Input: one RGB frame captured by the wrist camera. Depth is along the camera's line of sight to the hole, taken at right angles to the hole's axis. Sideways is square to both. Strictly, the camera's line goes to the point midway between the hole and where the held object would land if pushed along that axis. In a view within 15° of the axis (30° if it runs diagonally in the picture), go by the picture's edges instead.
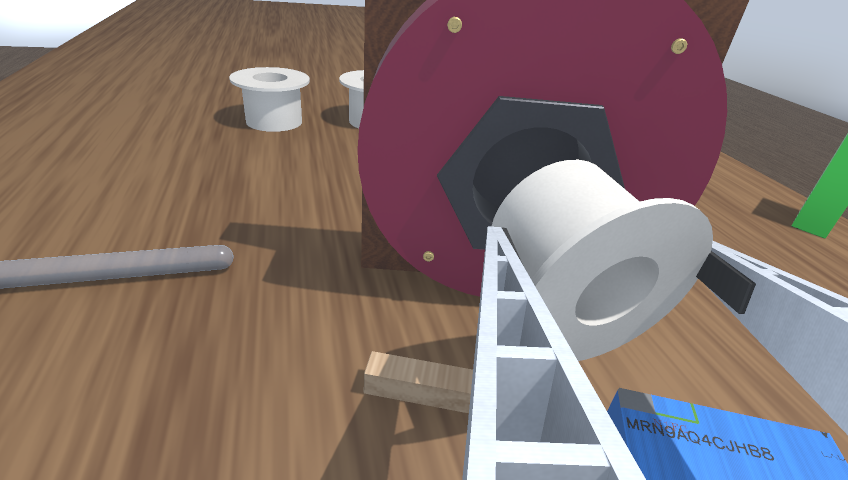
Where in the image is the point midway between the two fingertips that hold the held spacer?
(594, 245)
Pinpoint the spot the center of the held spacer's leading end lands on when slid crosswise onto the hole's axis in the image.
(546, 219)
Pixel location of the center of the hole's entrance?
(532, 185)
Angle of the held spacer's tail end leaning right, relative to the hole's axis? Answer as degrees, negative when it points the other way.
13.8
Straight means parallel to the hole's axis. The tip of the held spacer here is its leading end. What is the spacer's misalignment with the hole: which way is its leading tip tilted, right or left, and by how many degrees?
Left, 13.8 degrees
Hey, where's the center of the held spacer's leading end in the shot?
(550, 218)
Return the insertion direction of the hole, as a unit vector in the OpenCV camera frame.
[0.01, -0.55, 0.83]
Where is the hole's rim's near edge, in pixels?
(511, 133)
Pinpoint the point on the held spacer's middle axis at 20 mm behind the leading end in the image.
(590, 262)
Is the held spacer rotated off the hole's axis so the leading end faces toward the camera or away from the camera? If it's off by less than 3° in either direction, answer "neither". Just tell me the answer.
toward
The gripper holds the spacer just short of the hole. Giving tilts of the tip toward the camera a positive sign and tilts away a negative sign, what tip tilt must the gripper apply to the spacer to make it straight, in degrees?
-14.1°
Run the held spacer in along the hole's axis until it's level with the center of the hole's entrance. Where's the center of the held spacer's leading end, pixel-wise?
(536, 184)
